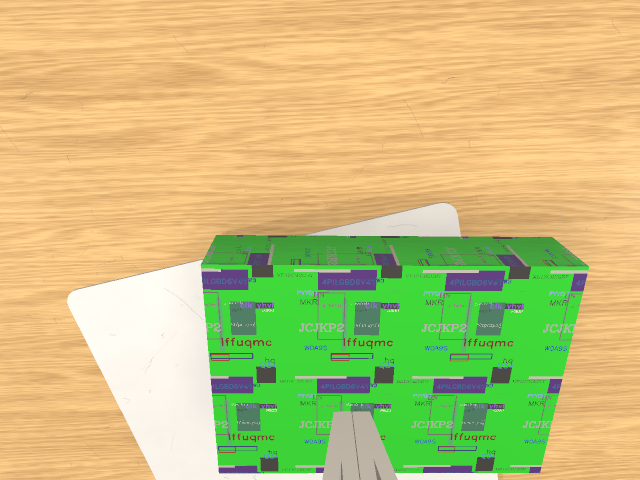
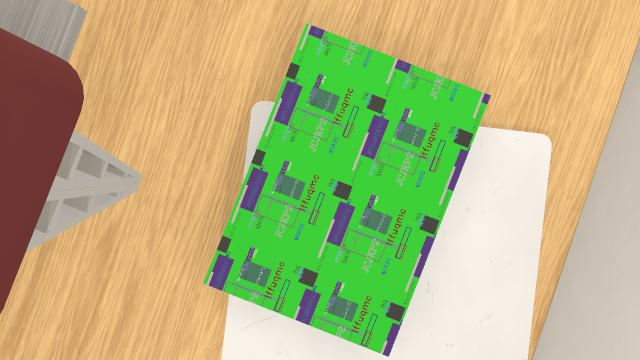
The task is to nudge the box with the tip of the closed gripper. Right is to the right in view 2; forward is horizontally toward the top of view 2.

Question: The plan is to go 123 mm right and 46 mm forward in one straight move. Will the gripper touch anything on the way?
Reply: No.
